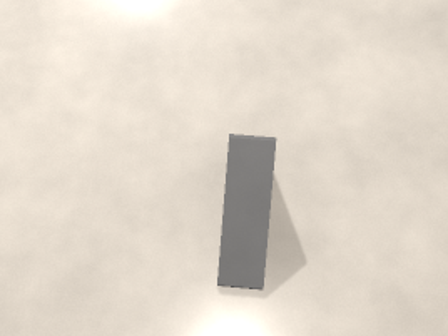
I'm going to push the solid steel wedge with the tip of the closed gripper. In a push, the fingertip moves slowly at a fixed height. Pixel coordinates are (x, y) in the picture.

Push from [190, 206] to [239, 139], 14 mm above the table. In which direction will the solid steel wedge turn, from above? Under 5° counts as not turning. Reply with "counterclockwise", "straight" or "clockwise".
clockwise
